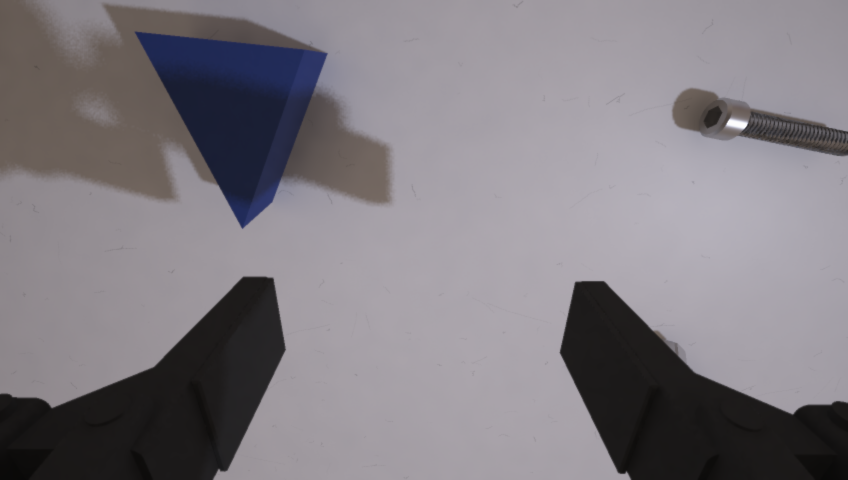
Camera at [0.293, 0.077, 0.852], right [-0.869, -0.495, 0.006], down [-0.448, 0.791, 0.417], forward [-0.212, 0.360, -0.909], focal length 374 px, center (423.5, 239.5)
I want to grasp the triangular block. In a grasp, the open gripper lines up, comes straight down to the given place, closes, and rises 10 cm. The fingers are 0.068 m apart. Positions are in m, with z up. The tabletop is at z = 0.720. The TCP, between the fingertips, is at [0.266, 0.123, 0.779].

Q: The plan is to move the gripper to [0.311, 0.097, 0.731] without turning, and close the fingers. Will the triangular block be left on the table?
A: Yes

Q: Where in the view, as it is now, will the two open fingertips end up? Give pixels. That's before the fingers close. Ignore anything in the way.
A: [222, 97] and [447, 102]
